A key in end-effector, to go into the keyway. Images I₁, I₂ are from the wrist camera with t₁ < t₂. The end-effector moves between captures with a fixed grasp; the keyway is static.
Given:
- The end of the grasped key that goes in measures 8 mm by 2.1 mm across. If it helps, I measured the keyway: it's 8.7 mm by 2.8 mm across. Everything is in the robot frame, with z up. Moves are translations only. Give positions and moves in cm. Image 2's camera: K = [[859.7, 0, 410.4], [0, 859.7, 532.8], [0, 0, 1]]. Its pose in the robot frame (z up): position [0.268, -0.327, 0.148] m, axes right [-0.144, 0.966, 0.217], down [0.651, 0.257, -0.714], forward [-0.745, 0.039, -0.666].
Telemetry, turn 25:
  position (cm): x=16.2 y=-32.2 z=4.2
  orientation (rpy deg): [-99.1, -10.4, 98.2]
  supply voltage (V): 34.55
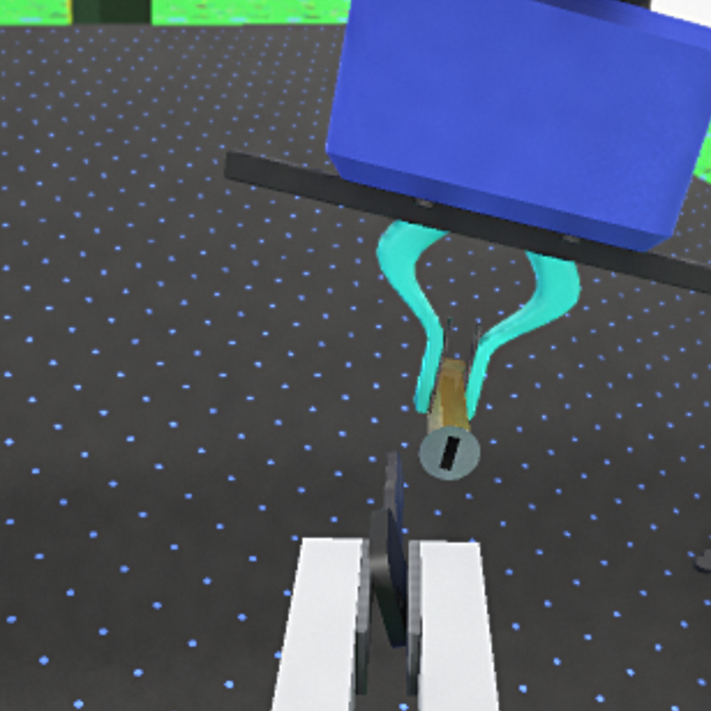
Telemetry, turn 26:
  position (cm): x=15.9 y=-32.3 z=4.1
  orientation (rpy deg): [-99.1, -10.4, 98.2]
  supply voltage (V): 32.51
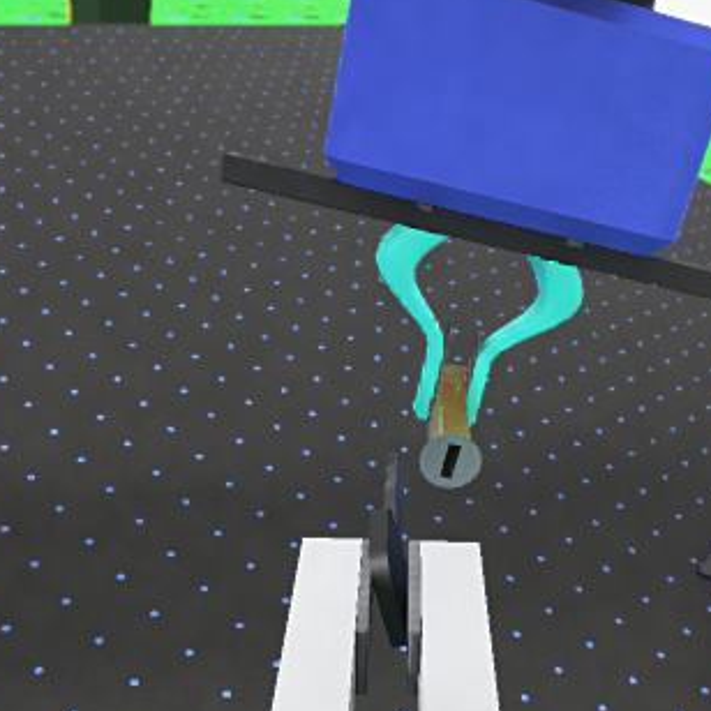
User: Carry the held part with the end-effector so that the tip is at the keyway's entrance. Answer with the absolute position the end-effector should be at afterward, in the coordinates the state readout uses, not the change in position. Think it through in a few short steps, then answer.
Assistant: Now at x=15.9 y=-32.3 z=4.1
Move by x=-0.6 y=1.2 z=-0.1
x: 15.9 - 0.6 = 15.3
y: -32.3 + 1.2 = -31.1
z: 4.1 - 0.1 = 4.0
Final answer: x=15.3 y=-31.1 z=4.0
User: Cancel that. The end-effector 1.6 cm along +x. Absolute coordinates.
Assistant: x=17.5 y=-32.3 z=4.1
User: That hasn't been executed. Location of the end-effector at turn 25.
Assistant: x=16.2 y=-32.2 z=4.2
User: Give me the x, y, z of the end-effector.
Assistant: x=15.9 y=-32.3 z=4.1
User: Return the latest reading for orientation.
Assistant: [-99.1, -10.4, 98.2]
